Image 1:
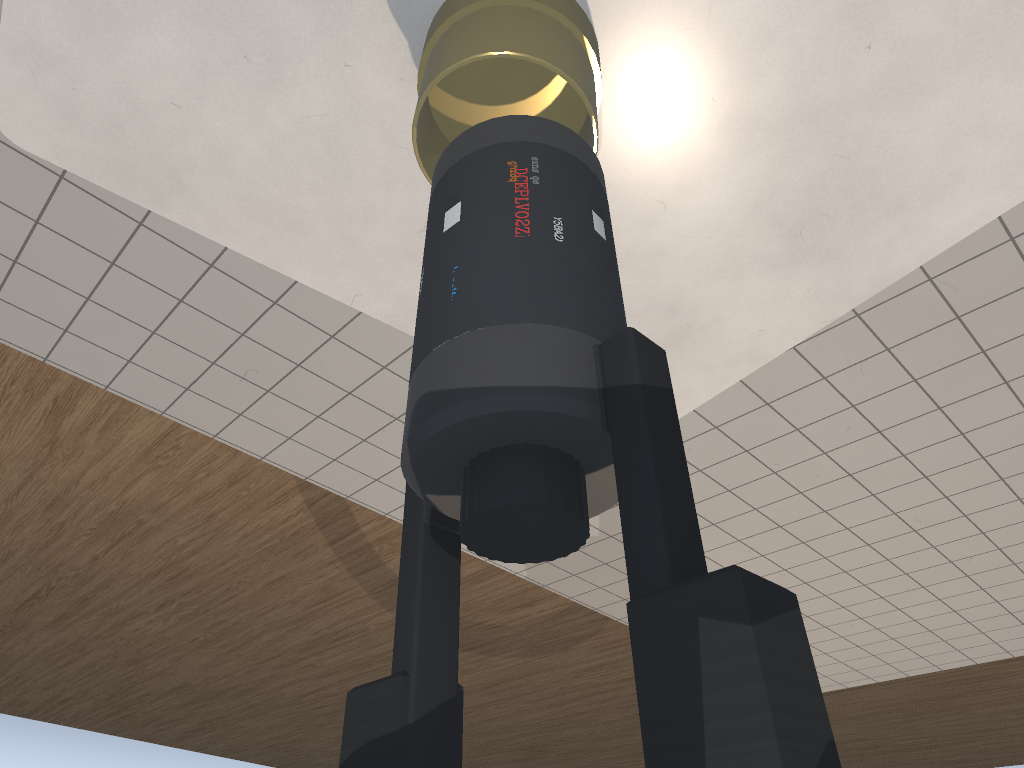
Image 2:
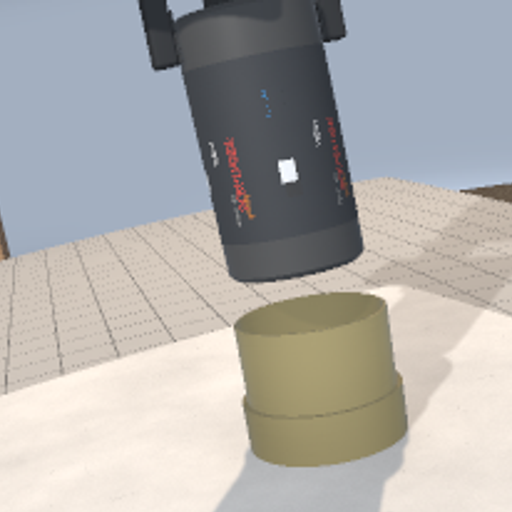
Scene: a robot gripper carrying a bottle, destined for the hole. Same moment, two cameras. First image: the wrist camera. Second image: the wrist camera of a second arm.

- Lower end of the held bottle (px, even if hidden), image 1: (518, 190)
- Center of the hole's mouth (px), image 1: (504, 145)
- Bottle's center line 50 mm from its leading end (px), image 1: (520, 323)
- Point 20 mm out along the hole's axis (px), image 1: (501, 188)
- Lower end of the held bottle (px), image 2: (297, 266)
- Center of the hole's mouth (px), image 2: (309, 312)
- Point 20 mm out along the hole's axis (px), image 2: (300, 255)
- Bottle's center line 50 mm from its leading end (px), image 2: (267, 123)
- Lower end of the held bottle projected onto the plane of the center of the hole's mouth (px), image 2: (304, 309)
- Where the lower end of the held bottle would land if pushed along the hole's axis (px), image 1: (520, 158)
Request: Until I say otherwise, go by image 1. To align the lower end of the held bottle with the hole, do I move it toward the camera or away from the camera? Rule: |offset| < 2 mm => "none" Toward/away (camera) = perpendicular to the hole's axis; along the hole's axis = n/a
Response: Toward
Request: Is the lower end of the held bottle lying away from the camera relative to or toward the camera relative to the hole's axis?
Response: Away
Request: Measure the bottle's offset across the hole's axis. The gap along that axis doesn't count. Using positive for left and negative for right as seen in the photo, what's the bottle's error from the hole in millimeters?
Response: -5 mm
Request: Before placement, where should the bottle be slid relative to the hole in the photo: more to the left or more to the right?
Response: It should be slid more to the left.
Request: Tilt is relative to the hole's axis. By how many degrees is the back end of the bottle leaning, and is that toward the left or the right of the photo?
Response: 3°, toward the right.
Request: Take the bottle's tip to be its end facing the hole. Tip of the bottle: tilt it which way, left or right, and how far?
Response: 3° to the right
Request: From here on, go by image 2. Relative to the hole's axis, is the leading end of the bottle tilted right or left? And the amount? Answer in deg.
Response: Right, 2 degrees
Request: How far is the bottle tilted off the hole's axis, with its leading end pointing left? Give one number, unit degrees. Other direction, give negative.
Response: -2
